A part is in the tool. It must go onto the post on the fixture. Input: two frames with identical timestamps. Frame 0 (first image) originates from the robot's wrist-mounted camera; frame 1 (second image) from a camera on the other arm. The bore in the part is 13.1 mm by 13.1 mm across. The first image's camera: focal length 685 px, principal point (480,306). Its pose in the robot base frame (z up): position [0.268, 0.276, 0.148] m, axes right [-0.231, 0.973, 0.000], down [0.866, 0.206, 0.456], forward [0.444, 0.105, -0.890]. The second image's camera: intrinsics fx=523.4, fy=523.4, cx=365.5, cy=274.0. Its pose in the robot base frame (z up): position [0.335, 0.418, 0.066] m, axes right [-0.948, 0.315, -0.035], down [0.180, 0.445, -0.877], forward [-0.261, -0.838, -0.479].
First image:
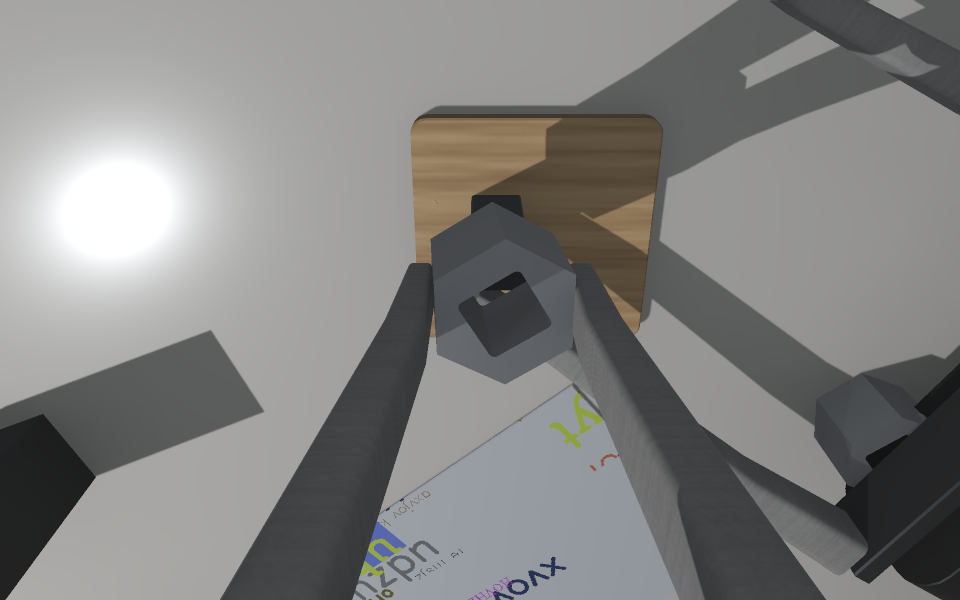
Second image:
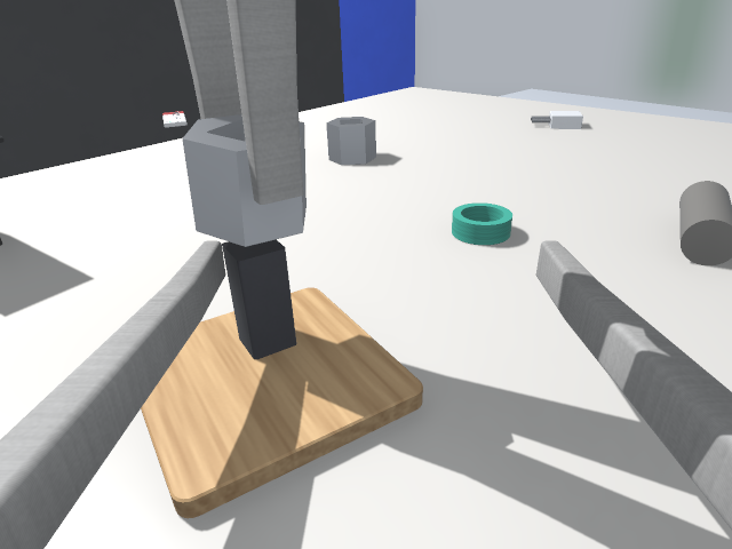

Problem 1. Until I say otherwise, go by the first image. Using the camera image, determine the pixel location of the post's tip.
(498,264)

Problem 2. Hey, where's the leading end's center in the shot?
(492,268)

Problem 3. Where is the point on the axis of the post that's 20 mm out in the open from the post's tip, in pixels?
(501,305)

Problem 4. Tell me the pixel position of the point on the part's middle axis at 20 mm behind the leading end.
(503,309)

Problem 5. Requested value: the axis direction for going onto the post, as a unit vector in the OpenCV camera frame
[0.00, -0.46, 0.89]

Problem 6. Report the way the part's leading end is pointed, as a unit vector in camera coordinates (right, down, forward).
[-0.09, -0.43, 0.90]

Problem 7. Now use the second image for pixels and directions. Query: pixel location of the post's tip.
(253,245)

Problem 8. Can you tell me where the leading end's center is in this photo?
(254,219)

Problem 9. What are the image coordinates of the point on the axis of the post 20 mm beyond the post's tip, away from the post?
(241,169)

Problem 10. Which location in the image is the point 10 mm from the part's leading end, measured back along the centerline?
(251,181)

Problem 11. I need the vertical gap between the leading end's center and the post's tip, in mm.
6.3 mm

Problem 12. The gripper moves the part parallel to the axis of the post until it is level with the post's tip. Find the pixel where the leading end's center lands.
(257,242)

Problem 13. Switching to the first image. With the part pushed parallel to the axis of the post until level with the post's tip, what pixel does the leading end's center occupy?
(491,256)

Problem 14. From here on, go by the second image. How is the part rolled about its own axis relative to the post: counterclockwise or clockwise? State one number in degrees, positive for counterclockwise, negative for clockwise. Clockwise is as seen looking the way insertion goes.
31

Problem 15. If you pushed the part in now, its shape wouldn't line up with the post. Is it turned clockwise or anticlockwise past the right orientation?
It's turned anticlockwise past it.

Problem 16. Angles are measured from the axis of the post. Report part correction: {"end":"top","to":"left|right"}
{"end":"top","to":"left"}

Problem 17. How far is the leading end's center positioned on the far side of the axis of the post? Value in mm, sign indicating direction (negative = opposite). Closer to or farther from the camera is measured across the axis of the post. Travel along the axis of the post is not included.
2.0

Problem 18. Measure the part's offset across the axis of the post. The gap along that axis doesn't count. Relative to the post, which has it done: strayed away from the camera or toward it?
away

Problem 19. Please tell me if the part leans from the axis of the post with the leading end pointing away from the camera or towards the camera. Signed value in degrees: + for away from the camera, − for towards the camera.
4

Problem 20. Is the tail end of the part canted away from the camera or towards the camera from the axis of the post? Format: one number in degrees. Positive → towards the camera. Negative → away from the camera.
4
